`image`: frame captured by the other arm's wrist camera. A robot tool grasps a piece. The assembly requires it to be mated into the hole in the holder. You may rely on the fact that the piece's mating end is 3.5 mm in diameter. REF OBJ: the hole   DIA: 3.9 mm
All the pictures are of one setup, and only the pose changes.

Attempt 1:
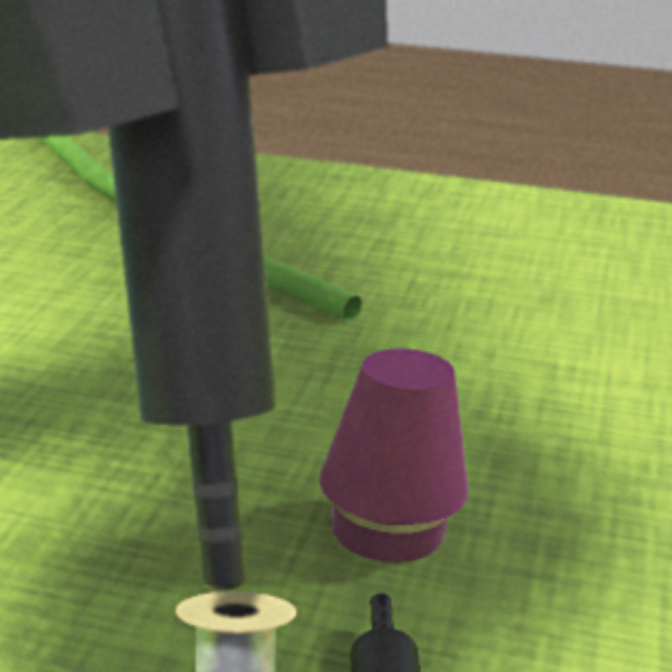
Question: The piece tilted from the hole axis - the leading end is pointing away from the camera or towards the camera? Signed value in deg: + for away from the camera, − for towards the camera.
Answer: 0.2
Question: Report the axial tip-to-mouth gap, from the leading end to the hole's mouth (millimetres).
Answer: 2.4 mm

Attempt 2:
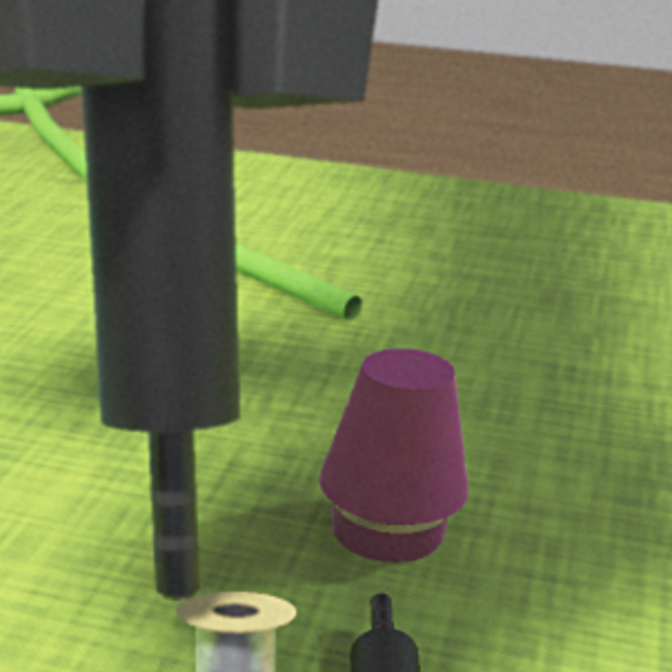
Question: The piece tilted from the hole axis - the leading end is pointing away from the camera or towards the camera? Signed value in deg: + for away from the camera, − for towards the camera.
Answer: 1.6
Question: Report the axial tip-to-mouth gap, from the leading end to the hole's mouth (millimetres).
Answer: 2.3 mm

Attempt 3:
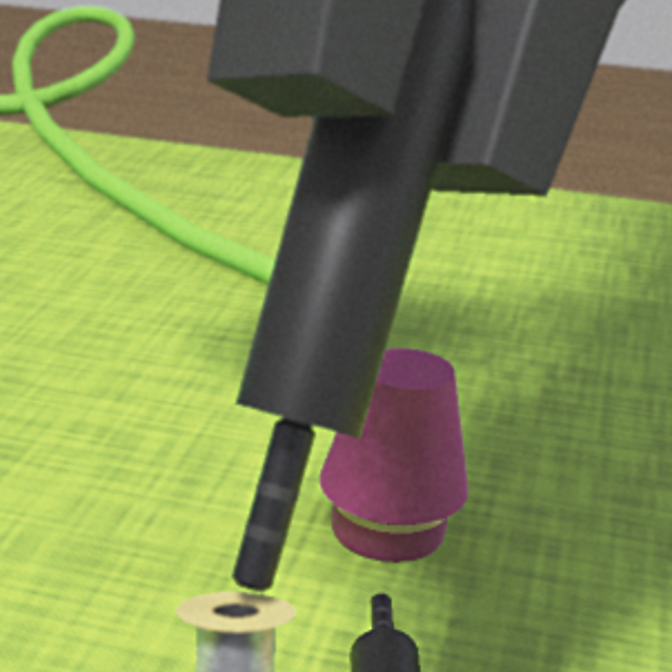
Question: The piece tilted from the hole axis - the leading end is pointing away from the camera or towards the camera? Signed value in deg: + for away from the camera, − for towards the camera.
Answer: -9.7
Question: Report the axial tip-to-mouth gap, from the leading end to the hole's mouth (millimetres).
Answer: 1.4 mm
